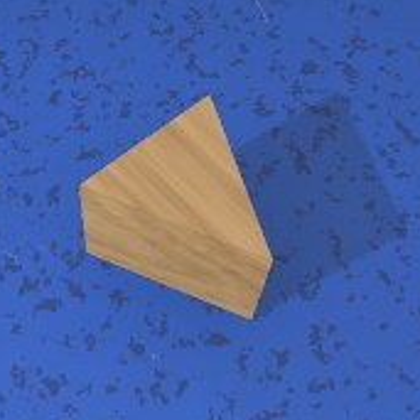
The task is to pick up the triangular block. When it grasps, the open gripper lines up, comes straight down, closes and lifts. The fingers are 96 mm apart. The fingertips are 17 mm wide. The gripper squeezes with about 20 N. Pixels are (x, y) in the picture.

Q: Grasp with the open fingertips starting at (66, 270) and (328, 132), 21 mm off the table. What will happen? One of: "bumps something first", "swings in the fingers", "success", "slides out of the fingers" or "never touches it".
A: success
